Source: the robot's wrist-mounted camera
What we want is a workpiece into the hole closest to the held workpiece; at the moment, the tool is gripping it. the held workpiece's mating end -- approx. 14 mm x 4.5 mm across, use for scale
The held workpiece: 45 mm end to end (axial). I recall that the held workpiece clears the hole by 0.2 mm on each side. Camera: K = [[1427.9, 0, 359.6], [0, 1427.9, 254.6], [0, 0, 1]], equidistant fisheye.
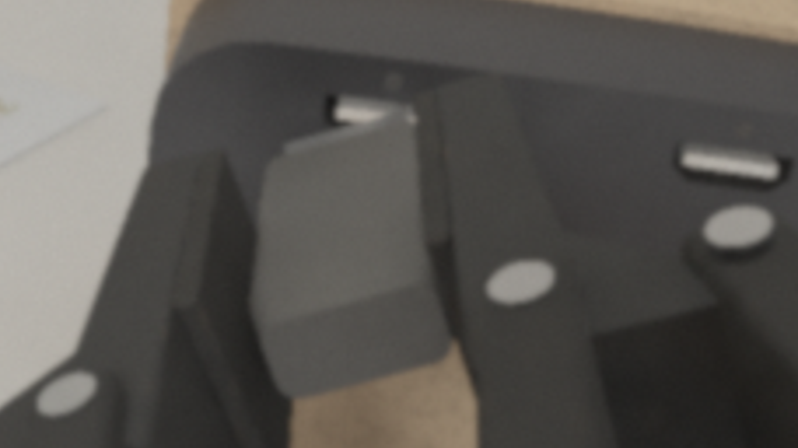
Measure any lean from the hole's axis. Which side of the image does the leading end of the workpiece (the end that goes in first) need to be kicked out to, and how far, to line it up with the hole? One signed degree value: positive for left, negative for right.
-3°
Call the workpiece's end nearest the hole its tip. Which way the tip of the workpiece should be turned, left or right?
It should be turned to the right.
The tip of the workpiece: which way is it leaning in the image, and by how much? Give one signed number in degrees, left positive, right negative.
3°
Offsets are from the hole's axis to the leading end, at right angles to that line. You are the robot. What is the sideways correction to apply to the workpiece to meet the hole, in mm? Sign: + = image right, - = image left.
+3.9 mm
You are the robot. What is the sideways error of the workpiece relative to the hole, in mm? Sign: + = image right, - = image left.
-3.9 mm
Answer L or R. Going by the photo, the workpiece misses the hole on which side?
L
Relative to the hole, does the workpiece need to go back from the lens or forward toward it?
Forward toward the lens, 2.6 mm.
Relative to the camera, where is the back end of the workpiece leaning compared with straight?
Toward the camera
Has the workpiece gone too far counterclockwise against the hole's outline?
Yes
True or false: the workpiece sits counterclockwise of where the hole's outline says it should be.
True.
